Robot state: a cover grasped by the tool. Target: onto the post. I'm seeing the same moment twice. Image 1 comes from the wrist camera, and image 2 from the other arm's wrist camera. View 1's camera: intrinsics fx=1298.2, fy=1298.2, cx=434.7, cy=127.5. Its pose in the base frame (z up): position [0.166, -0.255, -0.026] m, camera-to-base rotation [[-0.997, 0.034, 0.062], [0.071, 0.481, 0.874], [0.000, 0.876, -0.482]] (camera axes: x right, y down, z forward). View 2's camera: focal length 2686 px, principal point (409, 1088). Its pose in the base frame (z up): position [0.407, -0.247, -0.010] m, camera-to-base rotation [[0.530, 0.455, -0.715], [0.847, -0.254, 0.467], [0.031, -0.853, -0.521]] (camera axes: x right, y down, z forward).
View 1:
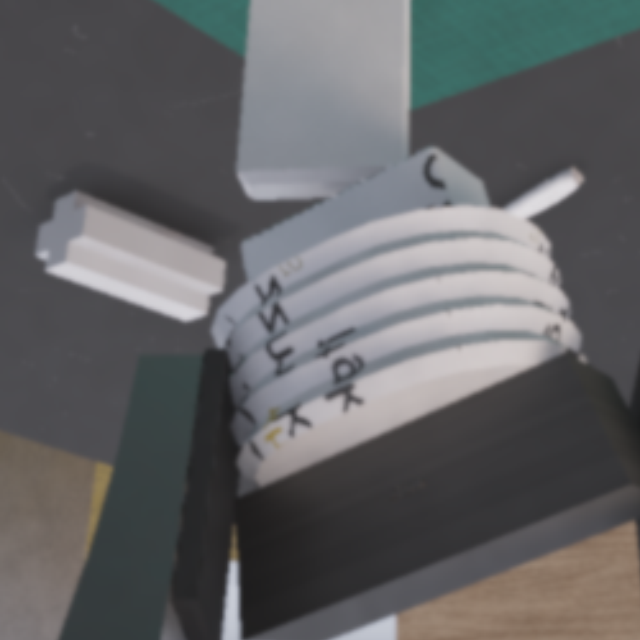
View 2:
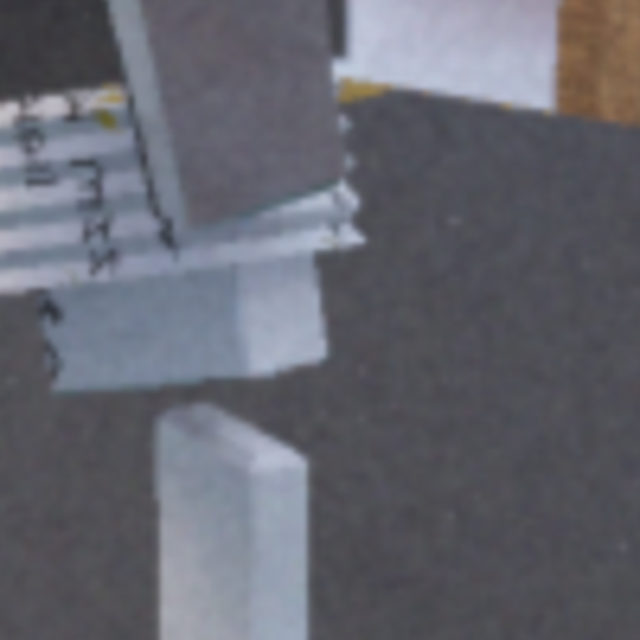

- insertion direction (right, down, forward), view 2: [-0.03, 0.85, 0.52]
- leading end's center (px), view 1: (361, 212)
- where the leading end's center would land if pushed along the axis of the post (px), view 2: (189, 417)
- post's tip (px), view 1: (323, 190)
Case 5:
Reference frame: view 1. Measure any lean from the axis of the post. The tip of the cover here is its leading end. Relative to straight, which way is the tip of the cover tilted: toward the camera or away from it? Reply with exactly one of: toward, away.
away
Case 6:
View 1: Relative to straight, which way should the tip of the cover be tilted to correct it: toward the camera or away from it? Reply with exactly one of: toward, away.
toward
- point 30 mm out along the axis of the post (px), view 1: (310, 459)
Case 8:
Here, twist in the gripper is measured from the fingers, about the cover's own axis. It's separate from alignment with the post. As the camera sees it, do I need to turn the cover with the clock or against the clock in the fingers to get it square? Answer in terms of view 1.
with
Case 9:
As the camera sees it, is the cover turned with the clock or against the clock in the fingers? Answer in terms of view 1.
against
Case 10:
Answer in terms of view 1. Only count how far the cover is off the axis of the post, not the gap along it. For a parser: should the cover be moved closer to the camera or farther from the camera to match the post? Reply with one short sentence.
It should be moved farther from the camera.
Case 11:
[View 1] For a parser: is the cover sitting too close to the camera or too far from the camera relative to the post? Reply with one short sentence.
It is too close to the camera.
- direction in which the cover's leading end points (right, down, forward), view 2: [0.13, 0.94, 0.32]
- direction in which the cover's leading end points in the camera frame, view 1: [-0.26, -0.83, 0.50]
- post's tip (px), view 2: (230, 427)
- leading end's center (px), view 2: (189, 377)
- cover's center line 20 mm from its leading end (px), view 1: (407, 383)
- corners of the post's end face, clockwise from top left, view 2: (173, 407), (206, 402), (290, 449), (256, 455)
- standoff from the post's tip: 3.8 mm
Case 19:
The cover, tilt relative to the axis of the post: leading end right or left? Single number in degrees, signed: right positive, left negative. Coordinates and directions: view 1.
-15
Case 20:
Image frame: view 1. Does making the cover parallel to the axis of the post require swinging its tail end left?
yes
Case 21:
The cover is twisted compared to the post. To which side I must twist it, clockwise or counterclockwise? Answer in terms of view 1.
Clockwise
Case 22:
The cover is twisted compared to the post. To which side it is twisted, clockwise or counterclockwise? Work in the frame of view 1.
Counterclockwise
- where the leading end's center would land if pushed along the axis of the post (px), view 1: (362, 181)
